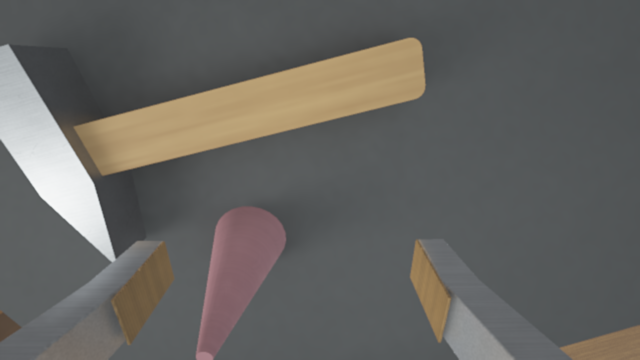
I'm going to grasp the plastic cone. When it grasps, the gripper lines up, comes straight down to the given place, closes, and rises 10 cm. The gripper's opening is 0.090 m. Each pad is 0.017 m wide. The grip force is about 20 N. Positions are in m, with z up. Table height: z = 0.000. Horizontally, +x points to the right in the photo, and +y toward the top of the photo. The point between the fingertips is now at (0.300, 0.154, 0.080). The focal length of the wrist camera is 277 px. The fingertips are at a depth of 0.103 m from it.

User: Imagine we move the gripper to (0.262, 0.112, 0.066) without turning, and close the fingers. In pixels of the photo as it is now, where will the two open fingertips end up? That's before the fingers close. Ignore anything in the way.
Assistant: (122, 313) and (313, 311)

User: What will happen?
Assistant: It's held firmly, and lifts cleanly.

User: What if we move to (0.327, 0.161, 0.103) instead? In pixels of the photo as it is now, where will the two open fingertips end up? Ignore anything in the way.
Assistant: (220, 291) and (538, 289)

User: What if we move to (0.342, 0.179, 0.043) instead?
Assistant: (290, 162) and (486, 161)

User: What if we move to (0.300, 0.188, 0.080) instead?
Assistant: (147, 174) and (426, 172)

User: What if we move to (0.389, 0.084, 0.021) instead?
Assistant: (370, 287) and (505, 286)
